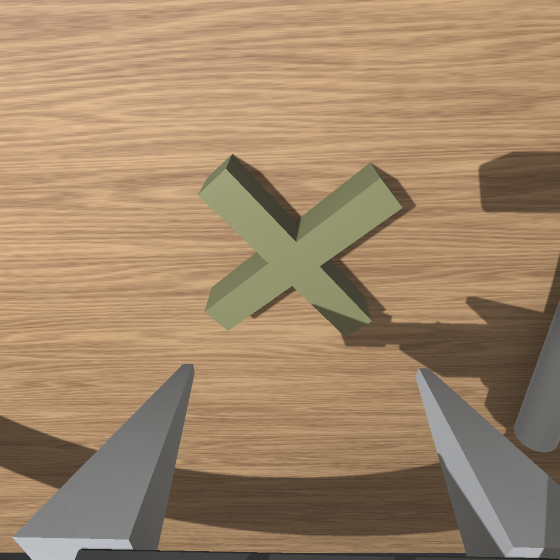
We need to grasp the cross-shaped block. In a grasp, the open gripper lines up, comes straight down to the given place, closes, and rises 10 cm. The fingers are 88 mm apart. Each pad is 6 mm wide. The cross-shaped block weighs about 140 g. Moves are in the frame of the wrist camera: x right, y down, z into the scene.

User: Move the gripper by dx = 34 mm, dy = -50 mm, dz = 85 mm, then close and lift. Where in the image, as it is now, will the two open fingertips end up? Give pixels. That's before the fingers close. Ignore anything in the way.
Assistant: (279, 255) and (421, 258)

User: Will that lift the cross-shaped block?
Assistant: No.

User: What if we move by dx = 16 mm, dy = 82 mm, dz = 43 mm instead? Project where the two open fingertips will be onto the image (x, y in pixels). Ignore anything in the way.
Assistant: (245, 507) and (417, 511)

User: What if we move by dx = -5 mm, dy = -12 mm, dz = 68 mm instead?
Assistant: (212, 318) and (364, 321)

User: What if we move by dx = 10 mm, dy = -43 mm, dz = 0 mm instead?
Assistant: (218, 260) and (441, 263)

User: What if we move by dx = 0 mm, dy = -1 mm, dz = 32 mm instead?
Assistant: (209, 349) and (392, 352)
